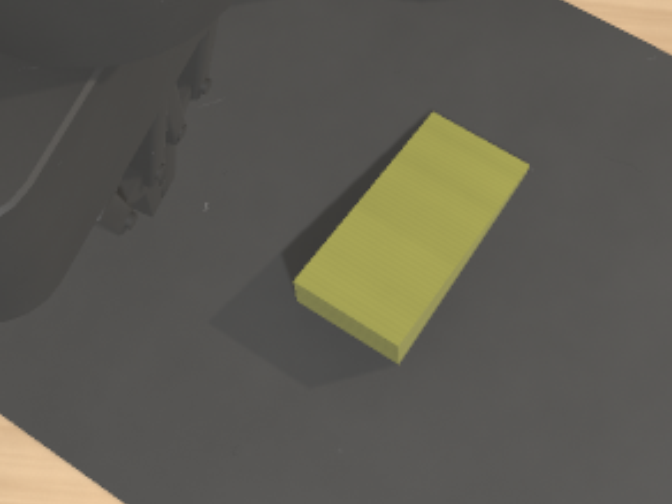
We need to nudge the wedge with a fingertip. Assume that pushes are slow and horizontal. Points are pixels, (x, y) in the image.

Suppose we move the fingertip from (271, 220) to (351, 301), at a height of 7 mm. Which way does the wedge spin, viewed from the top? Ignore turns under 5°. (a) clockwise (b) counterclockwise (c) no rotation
b
